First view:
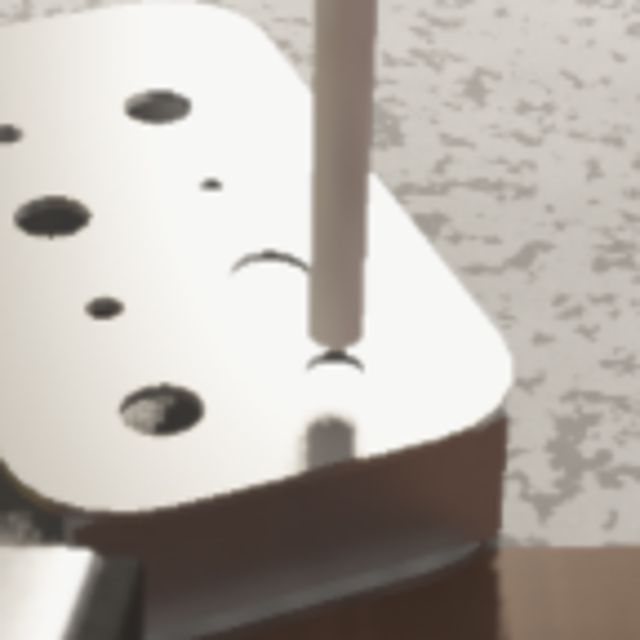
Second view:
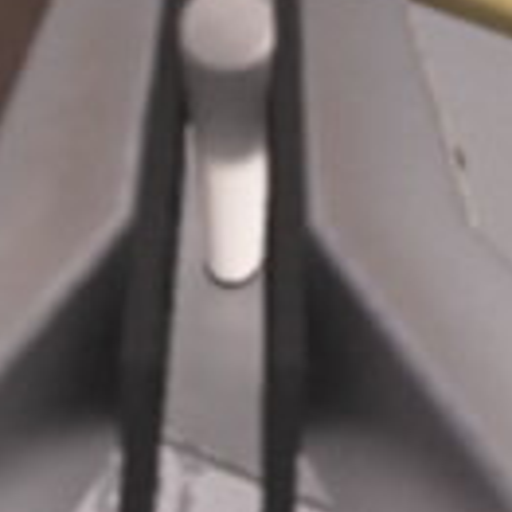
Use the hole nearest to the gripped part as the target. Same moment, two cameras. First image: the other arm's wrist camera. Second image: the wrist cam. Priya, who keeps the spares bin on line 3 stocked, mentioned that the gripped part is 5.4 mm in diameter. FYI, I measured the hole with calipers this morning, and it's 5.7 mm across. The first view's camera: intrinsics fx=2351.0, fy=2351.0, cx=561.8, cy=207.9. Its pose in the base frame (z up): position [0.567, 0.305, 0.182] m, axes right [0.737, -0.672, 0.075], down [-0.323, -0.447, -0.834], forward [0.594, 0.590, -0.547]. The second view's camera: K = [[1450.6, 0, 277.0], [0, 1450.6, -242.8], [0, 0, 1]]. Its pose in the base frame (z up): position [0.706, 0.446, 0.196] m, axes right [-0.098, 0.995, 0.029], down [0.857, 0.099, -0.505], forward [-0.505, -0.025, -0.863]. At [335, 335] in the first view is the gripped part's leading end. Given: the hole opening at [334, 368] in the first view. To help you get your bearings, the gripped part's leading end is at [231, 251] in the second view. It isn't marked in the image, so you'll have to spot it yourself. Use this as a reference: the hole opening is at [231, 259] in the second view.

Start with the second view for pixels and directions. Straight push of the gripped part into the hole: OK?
Yes. It's lined up and straight, so push it straight in.
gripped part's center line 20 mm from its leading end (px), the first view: [341, 153]
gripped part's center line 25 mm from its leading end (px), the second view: [230, 185]
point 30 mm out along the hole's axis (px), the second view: [231, 182]
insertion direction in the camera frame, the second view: [-0.03, 0.51, 0.86]
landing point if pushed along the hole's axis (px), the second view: [231, 259]
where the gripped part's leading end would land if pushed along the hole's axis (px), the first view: [334, 368]

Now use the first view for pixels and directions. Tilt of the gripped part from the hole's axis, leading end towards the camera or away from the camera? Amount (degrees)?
0 degrees

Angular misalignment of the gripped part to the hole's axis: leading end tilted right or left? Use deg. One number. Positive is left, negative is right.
0

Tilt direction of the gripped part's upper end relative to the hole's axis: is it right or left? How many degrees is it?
0 degrees
